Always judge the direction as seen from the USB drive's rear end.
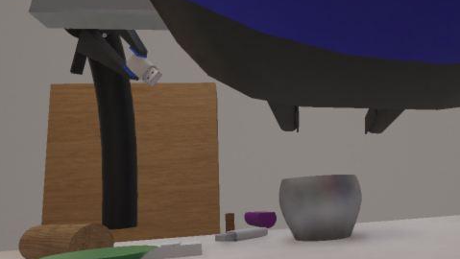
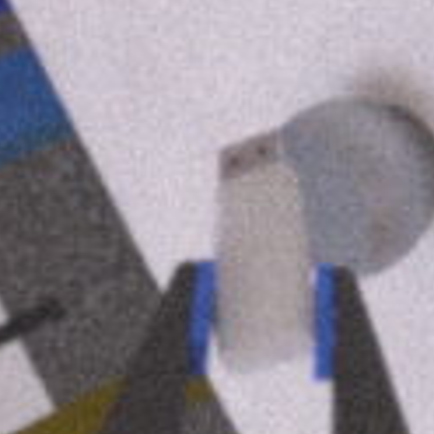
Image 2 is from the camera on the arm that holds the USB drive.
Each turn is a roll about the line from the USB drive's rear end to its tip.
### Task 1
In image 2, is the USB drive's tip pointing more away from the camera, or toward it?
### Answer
away
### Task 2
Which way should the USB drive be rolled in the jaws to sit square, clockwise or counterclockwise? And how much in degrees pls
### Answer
clockwise, 24.6 degrees
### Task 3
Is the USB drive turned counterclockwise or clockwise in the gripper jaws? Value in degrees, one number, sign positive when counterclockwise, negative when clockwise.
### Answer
+24.6
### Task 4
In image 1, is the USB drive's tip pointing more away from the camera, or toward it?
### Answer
toward
